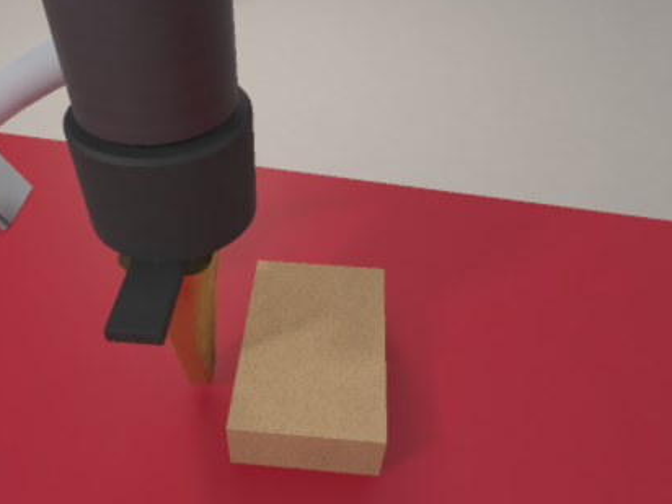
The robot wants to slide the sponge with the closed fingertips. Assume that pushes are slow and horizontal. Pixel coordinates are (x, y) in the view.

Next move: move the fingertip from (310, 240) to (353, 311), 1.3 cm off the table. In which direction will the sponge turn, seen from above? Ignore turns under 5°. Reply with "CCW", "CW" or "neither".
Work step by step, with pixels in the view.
In the view, it goes mostly down.
The center of mass is at (312, 358).
The push's line passes right of the center of mass.
Pushing down, right of the center of mass, turns it clockwise.
Answer: CW
